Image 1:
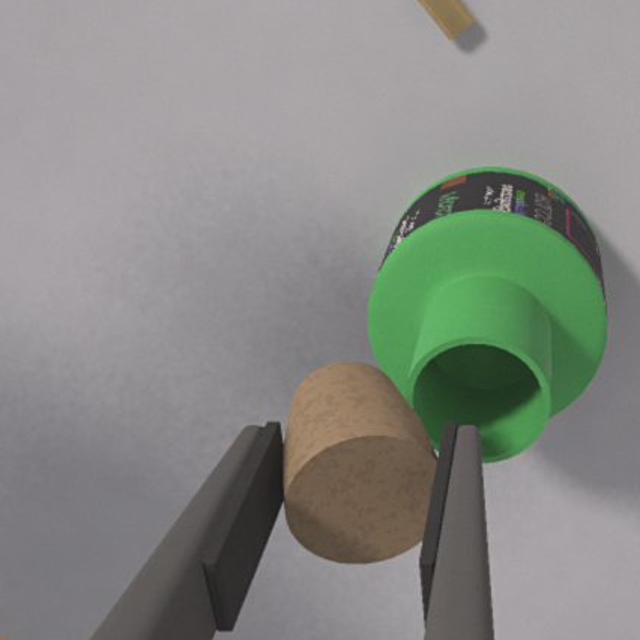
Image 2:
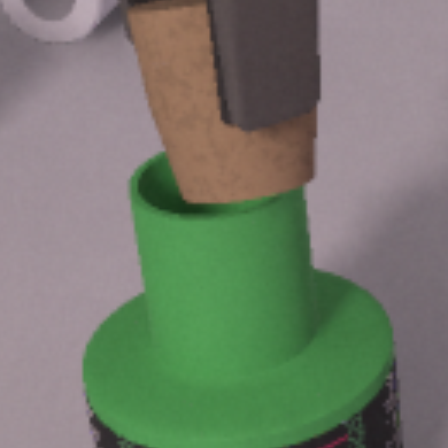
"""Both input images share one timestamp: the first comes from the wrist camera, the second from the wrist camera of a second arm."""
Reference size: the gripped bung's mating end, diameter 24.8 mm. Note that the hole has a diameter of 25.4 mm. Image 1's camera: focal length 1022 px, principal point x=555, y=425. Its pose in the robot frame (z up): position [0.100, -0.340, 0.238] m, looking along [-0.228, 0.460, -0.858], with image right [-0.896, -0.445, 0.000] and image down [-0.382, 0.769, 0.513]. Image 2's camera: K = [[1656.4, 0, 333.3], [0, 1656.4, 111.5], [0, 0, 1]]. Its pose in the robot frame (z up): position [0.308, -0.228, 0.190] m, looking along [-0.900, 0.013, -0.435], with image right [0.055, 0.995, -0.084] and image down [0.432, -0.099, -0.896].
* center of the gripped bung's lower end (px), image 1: x=346, y=407
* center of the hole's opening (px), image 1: x=478, y=402
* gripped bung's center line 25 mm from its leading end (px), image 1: x=365, y=490
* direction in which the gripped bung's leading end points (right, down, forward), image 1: [-0.29, -0.55, 0.78]
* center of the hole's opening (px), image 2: x=215, y=176
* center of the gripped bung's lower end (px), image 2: x=249, y=186
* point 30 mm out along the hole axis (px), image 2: x=193, y=4
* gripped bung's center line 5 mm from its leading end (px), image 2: x=243, y=153
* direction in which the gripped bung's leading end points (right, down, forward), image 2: [0.16, 0.98, 0.16]
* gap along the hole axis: 10 mm
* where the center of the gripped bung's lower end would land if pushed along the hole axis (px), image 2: x=256, y=244
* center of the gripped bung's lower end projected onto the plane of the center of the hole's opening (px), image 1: x=355, y=381

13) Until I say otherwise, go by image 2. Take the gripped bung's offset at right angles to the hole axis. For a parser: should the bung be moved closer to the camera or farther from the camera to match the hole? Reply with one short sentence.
It should be moved farther from the camera.

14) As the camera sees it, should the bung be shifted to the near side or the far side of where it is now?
the far side

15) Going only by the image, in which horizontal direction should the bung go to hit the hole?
Leftward

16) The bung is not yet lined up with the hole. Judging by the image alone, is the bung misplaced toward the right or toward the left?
Toward the right

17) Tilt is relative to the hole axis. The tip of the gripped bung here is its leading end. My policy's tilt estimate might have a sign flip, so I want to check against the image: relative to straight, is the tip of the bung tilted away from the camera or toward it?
The tip is tilted toward the camera.

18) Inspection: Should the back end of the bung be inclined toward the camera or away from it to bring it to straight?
The back end should be inclined 17° toward the camera.

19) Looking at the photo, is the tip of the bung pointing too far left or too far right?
It's pointing too far right.

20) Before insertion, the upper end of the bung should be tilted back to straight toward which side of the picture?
Right
